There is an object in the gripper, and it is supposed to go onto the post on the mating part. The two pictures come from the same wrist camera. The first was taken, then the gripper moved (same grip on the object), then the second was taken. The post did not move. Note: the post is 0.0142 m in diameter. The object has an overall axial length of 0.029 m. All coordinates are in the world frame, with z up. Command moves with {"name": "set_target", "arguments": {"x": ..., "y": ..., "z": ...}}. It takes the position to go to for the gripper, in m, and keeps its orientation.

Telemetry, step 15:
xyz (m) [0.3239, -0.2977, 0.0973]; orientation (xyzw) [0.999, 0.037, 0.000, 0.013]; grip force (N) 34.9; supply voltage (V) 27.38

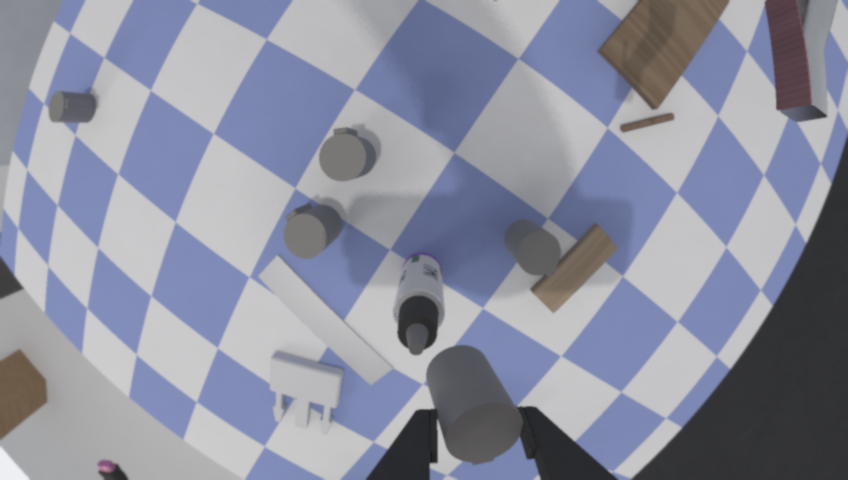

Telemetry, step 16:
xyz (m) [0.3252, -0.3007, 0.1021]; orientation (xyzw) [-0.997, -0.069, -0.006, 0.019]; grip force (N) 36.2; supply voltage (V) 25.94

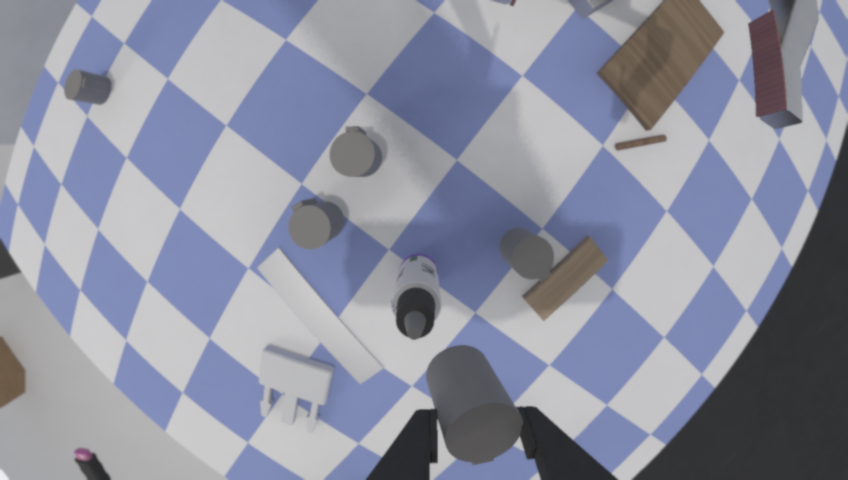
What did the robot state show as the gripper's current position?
[0.3252, -0.3007, 0.1021]
